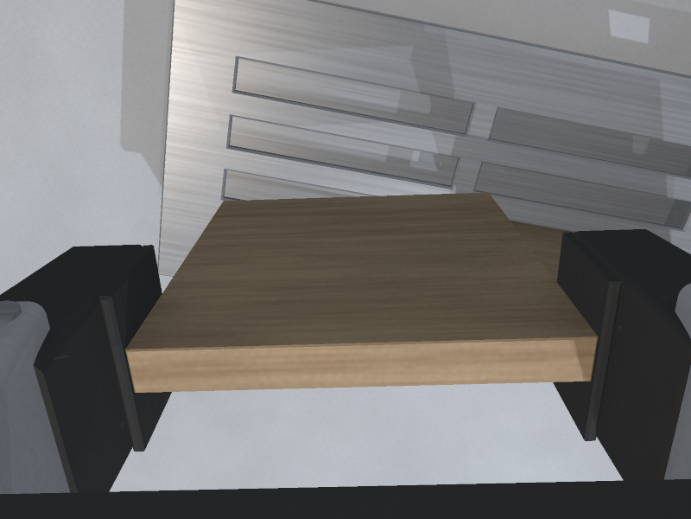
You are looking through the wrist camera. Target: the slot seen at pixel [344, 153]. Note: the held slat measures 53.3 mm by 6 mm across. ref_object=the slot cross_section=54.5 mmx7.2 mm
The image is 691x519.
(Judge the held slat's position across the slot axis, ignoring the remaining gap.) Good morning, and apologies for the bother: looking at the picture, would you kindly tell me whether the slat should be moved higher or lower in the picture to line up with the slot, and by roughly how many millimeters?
Higher, by 5.8 mm

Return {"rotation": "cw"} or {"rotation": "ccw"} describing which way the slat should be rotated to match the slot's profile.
{"rotation": "cw"}

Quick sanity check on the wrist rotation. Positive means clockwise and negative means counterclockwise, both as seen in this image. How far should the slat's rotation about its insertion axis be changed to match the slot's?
13°

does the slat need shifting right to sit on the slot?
no

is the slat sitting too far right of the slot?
yes
